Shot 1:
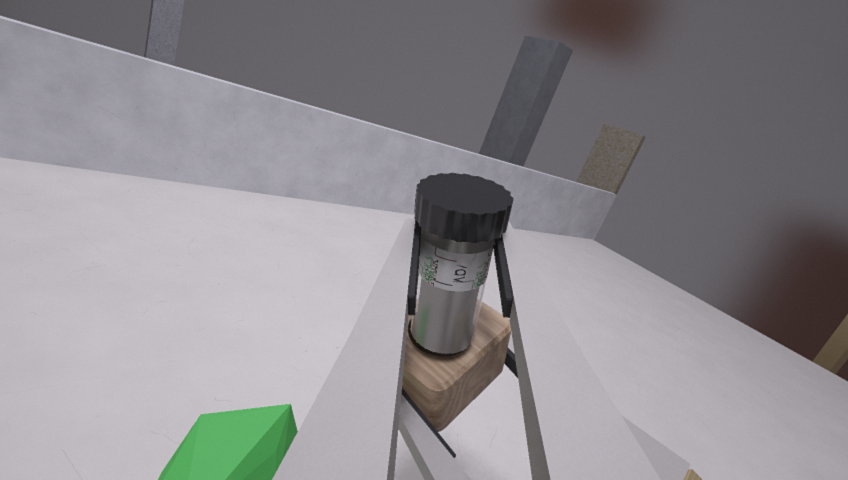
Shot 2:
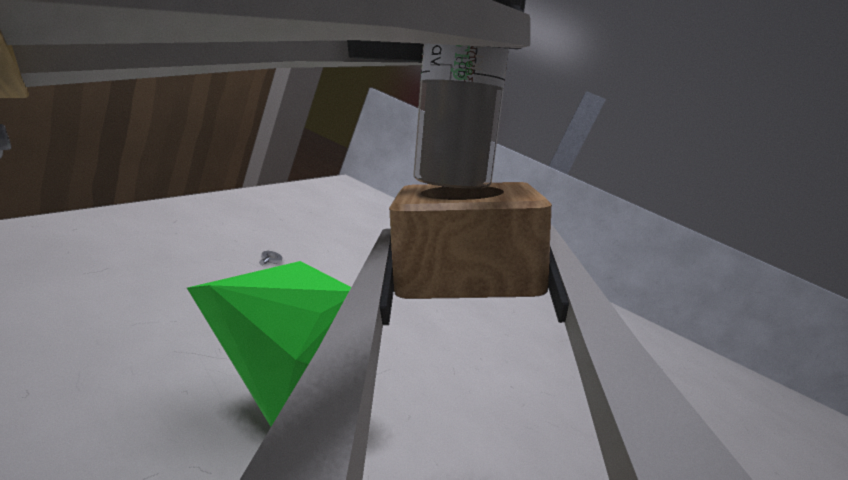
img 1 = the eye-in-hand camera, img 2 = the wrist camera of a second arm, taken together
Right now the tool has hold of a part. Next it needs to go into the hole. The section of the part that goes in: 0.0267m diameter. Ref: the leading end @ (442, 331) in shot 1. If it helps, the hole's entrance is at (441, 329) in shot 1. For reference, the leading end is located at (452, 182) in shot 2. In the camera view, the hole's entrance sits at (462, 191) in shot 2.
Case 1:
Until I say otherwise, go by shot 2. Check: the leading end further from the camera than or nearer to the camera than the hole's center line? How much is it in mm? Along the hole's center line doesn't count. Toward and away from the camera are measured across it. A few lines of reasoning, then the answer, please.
Shot 2: leading end at (452, 182), hole at (462, 191)
Shot 1: leading end at (442, 331), hole at (441, 329)
Let g be the gap along the axis, d the offset away from shot 2's camera, and s the offset to the right in shot 2
s ≈ -3.4 mm
In shot 2 it looks 3.2 mm out along the axis: 0.99 g + 0.17 d = 3.2
In shot 1 it looks 0.5 mm across the axis (right is positive): -0.75 d + 0.66 s = 0.5
Solving: g = 3.9 mm, d = -3.7 mm
Answer: Nearer, 3.7 mm

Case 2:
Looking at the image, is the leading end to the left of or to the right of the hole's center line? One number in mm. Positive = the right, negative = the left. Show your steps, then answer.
Leading end at (452, 182), hole at (462, 191)
Gap along the axis ≈ 3.9 mm
Pushed straight in, it lands at (452, 194)
Its miss has a component of 9.8 px to the left
Scale that way ≈ 2.89 px/mm
Offset = 9.8 / 2.89 = 3.4 mm
Answer: -3.4

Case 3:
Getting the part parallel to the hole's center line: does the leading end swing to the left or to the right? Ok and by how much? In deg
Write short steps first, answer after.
Leading end at (452, 182)
30 mm back along its center line: (461, 90)
If it were straight, that would be at (450, 89)
The difference has a component of 11.3 px to the right
At about 3.11 px/mm, that's 11.3 / 3.11 = 3.6 mm
Its back end leans asin(3.6 / 30) = 7° that way, so its leading end points to the left
Answer: Right, 7°

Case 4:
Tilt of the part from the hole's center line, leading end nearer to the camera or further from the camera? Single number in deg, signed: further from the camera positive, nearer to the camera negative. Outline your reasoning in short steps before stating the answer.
If it were straight, the part would be seen about 81° from end-on
It's seen about 83° from end-on
Its back end leans 83 - 81 = 2° further from the camera, so its leading end points nearer to the camera
Answer: -2
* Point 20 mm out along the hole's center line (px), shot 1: (444, 295)
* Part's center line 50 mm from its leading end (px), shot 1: (459, 227)
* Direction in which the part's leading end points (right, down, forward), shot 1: [-0.11, 0.86, 0.50]
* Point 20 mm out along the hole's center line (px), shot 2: (461, 133)
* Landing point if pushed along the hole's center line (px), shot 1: (441, 337)

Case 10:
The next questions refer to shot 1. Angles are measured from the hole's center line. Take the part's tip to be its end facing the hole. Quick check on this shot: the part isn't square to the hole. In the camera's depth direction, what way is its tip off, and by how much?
Toward the camera, 6°

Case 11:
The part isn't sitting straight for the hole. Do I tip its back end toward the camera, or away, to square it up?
Toward
